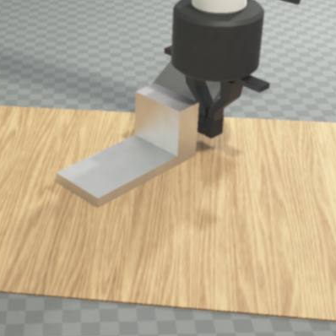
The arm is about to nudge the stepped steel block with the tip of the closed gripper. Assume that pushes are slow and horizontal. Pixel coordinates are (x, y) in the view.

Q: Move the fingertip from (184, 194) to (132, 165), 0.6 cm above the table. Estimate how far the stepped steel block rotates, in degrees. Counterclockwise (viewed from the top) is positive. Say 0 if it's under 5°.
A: -27
